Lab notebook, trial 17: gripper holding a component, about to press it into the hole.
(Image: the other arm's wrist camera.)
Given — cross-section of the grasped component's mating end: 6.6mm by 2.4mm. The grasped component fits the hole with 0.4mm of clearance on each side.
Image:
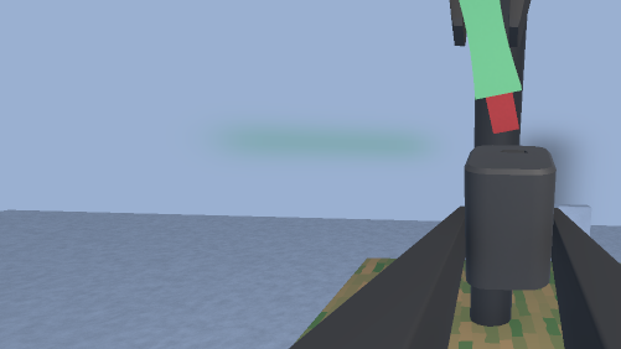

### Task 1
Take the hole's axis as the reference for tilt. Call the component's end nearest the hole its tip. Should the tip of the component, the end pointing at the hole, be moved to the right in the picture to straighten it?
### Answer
No
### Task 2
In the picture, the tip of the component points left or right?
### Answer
right
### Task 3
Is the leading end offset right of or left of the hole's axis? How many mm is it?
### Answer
Left, 2 mm
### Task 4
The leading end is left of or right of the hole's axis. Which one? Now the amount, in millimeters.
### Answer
Left, 2 mm
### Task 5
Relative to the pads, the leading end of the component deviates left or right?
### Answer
Right
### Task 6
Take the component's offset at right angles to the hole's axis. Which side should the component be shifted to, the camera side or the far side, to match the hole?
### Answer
The far side, 2 mm.
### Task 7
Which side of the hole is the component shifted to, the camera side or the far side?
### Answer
The camera side, 2 mm.
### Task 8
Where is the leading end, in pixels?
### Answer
(506, 130)
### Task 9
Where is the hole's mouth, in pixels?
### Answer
(514, 151)
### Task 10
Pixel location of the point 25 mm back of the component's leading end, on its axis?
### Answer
(485, 25)
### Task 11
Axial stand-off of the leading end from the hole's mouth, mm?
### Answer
6 mm
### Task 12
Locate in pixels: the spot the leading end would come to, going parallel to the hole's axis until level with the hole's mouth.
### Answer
(506, 153)
